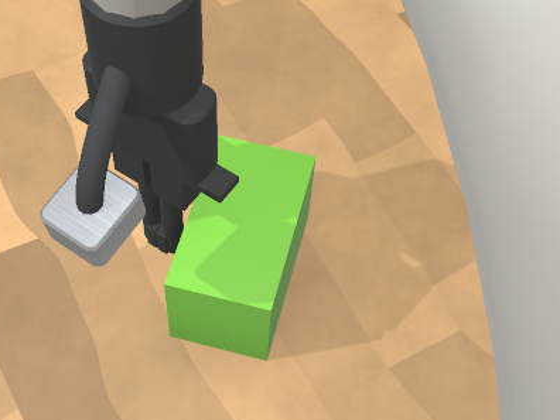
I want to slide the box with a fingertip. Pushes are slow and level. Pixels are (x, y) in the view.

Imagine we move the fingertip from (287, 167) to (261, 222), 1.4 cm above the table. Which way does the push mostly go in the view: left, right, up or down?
down

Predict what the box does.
It slides along with almost no turn.
